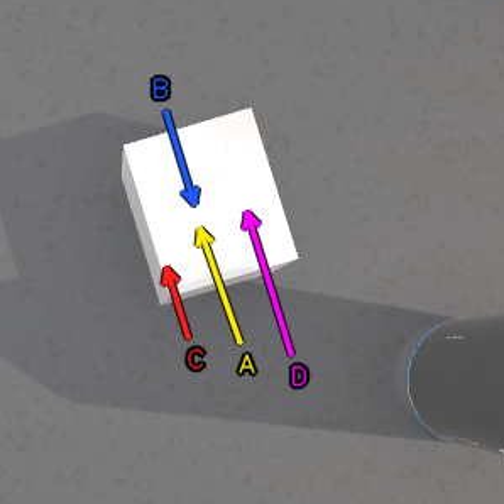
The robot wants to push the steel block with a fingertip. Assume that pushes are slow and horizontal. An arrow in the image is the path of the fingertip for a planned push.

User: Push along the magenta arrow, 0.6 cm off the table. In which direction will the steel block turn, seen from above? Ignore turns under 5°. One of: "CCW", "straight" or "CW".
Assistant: CCW
